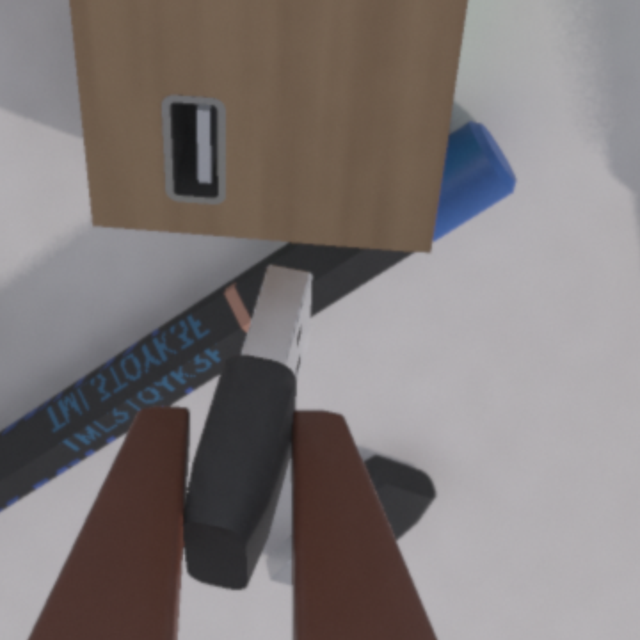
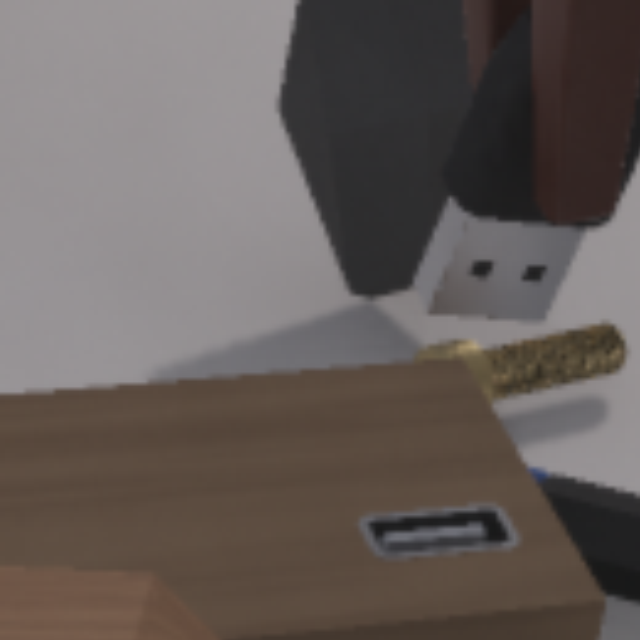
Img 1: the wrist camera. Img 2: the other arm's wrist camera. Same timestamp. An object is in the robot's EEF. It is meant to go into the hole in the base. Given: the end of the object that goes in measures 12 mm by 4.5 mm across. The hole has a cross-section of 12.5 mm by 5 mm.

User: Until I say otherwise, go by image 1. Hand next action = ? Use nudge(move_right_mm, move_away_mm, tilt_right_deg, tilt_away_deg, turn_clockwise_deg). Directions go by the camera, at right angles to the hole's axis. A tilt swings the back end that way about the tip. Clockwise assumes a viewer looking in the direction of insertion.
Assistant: nudge(-12.5, -4.2, 7, -11, 0)
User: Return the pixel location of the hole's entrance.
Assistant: (194, 151)
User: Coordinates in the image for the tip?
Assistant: (289, 302)
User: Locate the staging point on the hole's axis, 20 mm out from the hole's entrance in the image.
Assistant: (168, 279)
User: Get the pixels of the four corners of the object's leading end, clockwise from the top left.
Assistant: (268, 263), (312, 271), (309, 340), (268, 331)
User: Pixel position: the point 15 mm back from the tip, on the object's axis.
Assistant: (254, 424)
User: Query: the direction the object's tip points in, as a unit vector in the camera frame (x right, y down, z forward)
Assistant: [0.25, -0.85, 0.47]
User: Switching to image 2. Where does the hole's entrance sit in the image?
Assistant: (439, 531)
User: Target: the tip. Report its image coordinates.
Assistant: (478, 303)
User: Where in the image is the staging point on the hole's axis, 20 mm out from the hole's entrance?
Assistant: (469, 345)
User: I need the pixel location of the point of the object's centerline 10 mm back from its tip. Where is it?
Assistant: (516, 216)
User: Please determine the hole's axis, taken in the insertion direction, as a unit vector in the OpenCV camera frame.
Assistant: [-0.14, 0.71, 0.69]
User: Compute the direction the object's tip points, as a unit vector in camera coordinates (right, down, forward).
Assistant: [-0.35, 0.62, 0.70]
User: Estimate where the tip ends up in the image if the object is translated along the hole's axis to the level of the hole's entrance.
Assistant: (454, 451)
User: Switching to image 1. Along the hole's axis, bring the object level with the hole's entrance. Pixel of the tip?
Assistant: (302, 200)
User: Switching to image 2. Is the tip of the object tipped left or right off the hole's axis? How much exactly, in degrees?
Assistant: 12° left
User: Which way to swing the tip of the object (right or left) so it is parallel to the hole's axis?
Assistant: right
